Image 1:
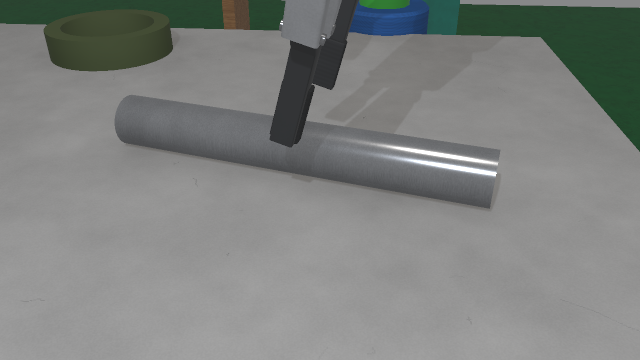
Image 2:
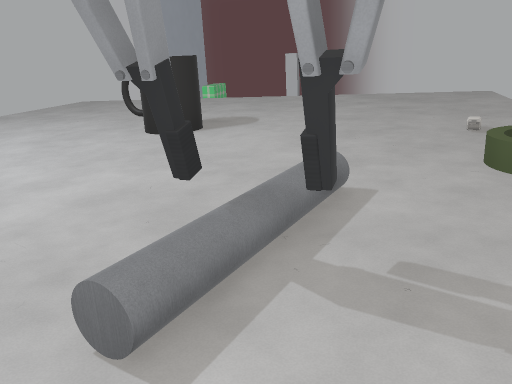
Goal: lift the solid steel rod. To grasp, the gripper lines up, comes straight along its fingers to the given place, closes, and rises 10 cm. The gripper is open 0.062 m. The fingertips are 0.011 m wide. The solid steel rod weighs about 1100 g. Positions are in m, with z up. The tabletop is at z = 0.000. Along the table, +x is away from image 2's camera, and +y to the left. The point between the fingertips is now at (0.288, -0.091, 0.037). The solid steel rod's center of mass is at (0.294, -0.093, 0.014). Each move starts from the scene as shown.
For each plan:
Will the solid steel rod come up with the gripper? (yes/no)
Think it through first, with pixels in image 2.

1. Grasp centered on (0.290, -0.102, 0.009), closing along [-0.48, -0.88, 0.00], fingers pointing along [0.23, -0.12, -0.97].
Open fingertips: (225, 220) and (333, 236)
Their height above the table: 0.009 m
Way in: clear.
The fingers overlap it by 0.022 m from their tips.
Width at the pads: 0.028 m
Once gripped, the pads press on it head-on.
Weight: about 1100 g
Center of mass: (257, 217)
The pads can hold that.
Answer: yes

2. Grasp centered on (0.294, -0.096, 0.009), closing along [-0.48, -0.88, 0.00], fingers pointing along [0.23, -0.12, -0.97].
Open fingertips: (214, 219) and (319, 235)
Their height above the table: 0.009 m
Way in: clear.
The fingers overlap it by 0.022 m from their tips.
Width at the pads: 0.028 m
Once gripped, the pads press on it head-on.
Weight: about 1100 g
Center of mass: (257, 217)
The pads can hold that.
Answer: yes
